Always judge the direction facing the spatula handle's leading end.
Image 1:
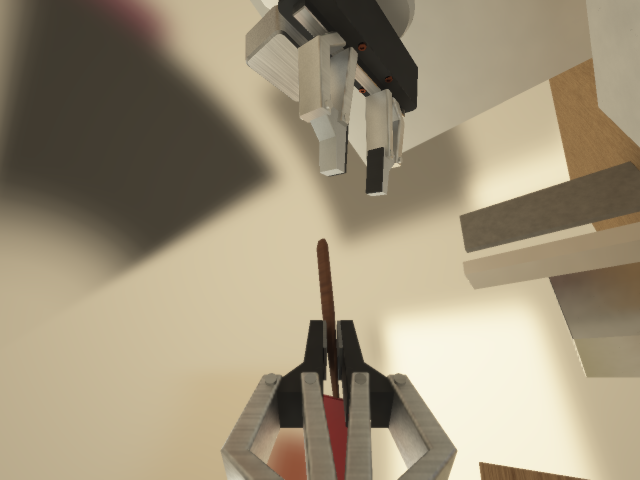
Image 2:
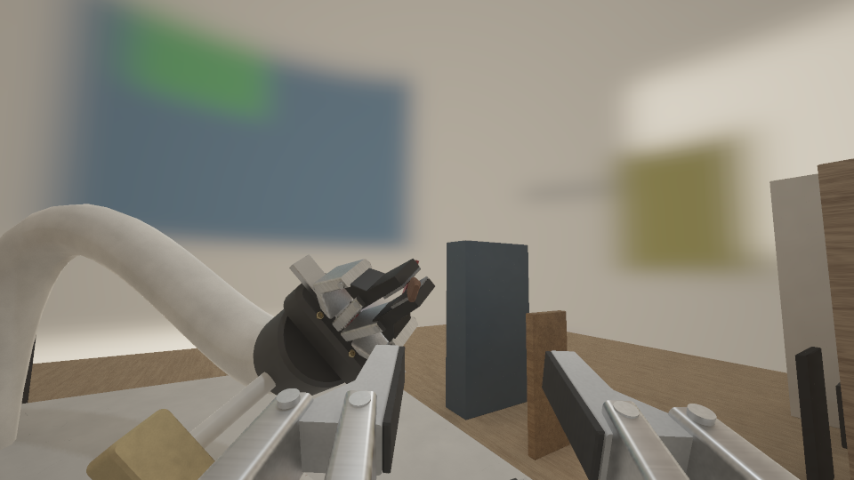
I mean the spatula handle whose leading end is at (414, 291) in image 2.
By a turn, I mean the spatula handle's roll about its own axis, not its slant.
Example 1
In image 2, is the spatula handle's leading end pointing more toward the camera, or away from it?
Toward
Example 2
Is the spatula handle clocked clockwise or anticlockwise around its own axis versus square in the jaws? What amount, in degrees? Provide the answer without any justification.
Anticlockwise, 32°
